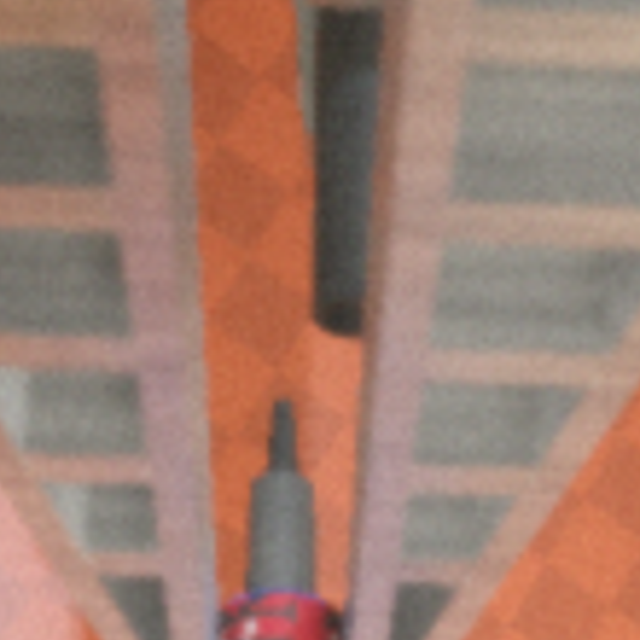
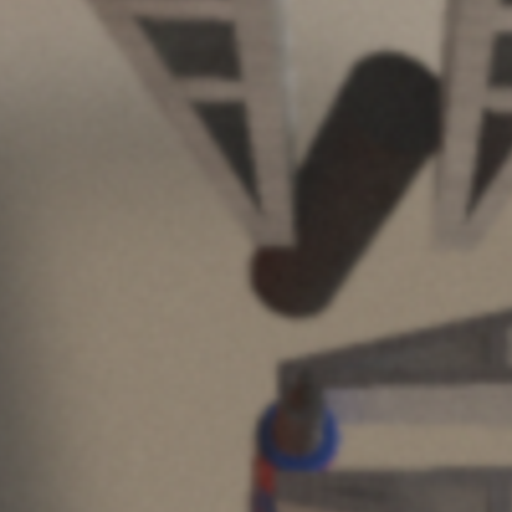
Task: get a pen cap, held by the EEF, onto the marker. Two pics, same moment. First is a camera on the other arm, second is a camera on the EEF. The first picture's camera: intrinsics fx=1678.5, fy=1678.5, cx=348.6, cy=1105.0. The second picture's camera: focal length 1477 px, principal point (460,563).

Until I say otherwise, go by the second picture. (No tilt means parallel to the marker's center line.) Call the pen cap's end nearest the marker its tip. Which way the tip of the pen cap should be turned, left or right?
It should be turned to the right.
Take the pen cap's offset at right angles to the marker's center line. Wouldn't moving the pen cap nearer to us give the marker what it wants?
Yes
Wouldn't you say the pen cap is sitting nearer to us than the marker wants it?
No
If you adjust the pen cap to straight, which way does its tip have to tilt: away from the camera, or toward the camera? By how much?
Away from the camera, 2 degrees
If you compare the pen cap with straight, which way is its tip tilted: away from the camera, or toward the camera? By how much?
Toward the camera, 2 degrees
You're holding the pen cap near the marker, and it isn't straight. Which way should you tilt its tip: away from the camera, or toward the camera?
away
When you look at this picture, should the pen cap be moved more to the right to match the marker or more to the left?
right
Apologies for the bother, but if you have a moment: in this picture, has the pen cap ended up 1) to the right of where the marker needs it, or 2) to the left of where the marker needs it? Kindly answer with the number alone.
2
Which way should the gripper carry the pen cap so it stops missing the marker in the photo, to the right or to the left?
It should carry it to the right.
